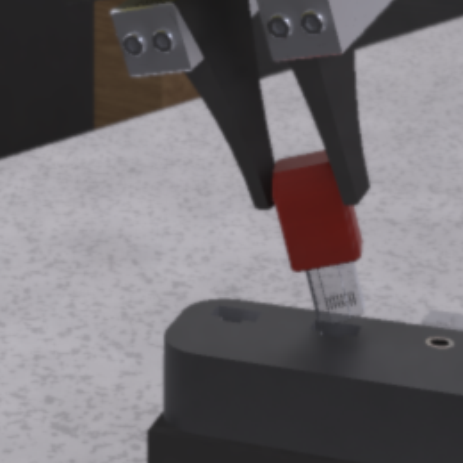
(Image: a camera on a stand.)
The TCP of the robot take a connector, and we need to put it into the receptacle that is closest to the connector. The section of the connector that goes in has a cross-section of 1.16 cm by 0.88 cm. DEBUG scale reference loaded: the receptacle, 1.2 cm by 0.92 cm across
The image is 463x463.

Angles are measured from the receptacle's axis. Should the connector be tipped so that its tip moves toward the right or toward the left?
Its tip should move toward the left.
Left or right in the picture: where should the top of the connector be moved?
Right
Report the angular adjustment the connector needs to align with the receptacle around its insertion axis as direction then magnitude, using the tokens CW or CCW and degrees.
CW 10.0
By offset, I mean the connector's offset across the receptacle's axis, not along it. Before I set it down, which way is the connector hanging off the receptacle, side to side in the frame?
Right
